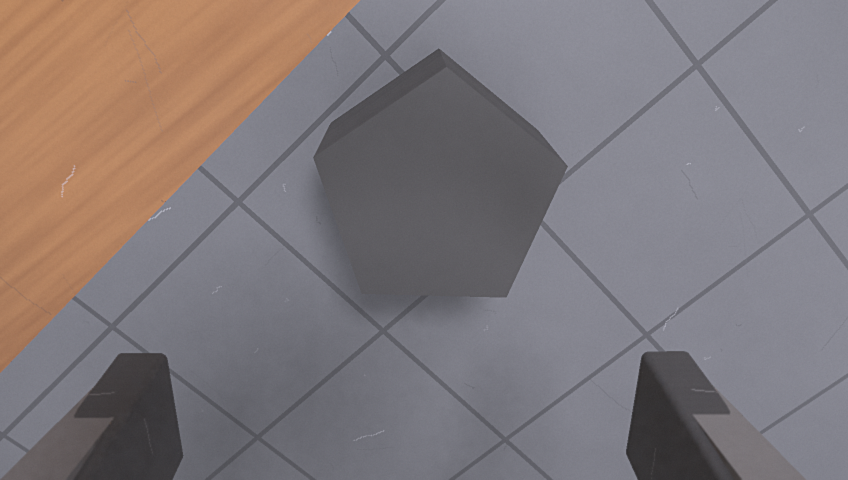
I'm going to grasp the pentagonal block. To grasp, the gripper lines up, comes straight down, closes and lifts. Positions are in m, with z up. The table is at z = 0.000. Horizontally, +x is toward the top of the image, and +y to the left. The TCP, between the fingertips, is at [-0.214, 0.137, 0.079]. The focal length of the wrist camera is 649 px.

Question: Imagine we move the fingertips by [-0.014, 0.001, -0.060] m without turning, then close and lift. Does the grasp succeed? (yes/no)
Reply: no

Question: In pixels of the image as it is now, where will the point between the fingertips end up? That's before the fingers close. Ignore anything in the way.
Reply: [404, 306]

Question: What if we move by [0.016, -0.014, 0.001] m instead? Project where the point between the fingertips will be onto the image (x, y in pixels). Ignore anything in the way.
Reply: [495, 321]

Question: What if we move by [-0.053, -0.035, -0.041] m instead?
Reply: [548, 476]

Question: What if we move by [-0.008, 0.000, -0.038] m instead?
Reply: [407, 330]

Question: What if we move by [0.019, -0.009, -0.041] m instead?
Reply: [447, 210]

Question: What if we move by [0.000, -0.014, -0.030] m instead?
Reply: [474, 314]

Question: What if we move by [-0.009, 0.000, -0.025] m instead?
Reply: [407, 364]

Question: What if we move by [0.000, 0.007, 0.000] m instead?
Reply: [365, 406]

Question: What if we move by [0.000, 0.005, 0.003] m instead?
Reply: [377, 417]
